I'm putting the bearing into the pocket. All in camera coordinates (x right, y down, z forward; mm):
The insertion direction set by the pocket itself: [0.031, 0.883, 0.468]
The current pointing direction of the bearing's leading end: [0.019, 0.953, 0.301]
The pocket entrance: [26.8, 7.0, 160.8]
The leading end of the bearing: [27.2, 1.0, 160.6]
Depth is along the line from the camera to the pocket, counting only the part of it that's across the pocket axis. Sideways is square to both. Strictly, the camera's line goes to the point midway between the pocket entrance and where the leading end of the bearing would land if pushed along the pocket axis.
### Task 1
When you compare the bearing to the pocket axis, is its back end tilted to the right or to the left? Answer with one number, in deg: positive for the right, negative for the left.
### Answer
-1
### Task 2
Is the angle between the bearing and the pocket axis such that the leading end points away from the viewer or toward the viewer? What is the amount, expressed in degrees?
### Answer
toward, 10°
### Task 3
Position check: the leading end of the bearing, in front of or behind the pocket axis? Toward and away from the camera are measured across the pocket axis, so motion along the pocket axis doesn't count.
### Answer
behind
